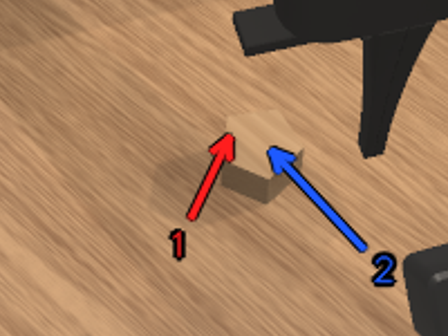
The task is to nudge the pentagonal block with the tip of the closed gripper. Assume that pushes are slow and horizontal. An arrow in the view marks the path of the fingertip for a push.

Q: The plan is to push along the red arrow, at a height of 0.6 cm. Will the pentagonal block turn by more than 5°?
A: Yes
